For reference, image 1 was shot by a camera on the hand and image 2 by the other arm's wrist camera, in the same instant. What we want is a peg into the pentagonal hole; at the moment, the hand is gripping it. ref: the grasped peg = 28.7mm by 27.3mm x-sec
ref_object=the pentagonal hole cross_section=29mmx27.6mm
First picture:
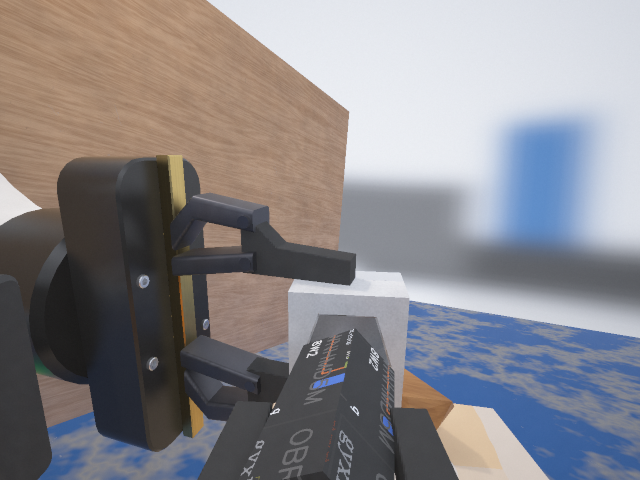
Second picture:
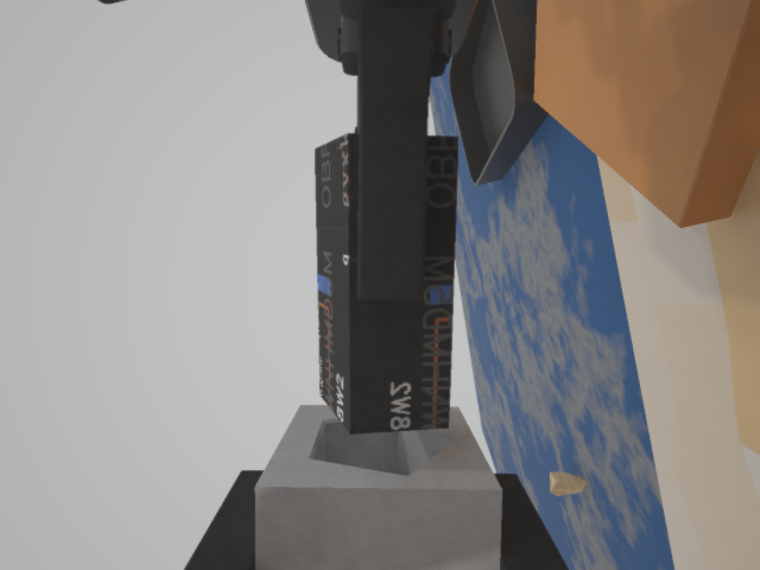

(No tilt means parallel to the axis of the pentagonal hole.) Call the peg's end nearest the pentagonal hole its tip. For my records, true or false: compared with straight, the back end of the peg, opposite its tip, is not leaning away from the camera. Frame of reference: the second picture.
True
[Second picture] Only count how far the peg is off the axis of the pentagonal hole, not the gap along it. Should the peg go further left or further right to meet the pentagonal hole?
left
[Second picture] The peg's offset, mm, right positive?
2 mm
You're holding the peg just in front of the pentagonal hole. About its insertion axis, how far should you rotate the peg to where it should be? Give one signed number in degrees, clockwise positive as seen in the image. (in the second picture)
+26°
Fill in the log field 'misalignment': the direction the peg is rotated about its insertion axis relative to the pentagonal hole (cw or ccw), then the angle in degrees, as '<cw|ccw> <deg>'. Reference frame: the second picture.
ccw 26
